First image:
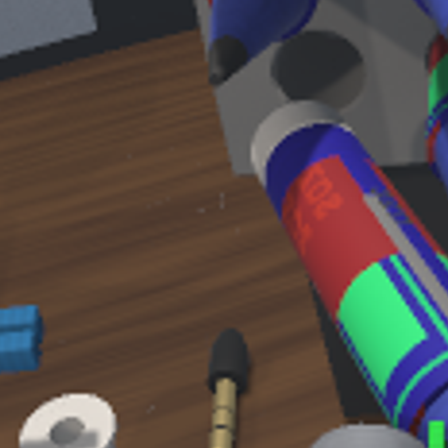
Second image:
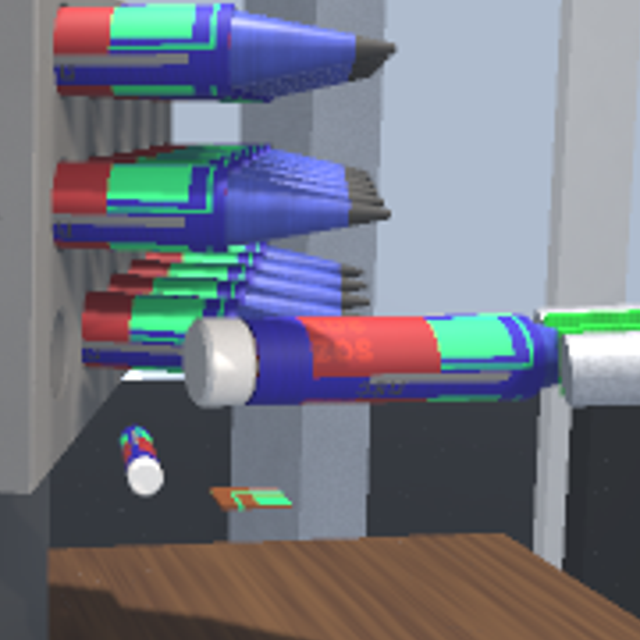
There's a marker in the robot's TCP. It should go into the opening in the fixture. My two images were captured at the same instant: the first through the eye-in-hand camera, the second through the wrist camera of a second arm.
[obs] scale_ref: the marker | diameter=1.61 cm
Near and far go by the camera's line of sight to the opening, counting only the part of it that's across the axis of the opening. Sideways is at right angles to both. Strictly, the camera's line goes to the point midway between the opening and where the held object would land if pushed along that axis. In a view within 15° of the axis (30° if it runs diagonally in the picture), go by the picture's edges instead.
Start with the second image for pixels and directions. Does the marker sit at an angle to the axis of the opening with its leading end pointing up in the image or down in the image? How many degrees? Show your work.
Leading end at (194, 362)
50 mm back along its center line: (451, 358)
If it were straight, that would be at (490, 381)
The difference has a component of 21.9 px up in the image
At about 5.6 px/mm, that's 21.9 / 5.6 = 3.9 mm
Its tail end leans asin(3.9 / 50) = 4° that way, so its leading end points down in the image
So: 4° down
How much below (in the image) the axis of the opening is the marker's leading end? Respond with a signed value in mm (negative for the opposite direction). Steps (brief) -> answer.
Leading end at (194, 362), opening at (60, 354)
Gap along the axis ≈ 25.1 mm
Pushed straight in, it lands at (60, 353)
Its miss has a component of 1.1 px up in the image
Scale that way ≈ 5.33 px/mm
Offset = 1.1 / 5.33 = 0.2 mm
So: -0.2
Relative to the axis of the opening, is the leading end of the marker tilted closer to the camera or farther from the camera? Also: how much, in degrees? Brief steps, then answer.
If it were straight, the marker would be seen about 84° from end-on
It's seen about 108° from end-on
Its tail end leans 108 - 84 = 24° farther from the camera, so its leading end points closer to the camera
So: 24° closer
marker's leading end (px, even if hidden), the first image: (299, 145)
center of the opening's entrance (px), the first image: (319, 74)
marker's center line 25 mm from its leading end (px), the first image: (350, 227)
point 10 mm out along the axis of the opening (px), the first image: (312, 100)
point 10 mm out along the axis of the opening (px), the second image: (112, 358)
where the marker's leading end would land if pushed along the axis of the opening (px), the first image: (319, 73)
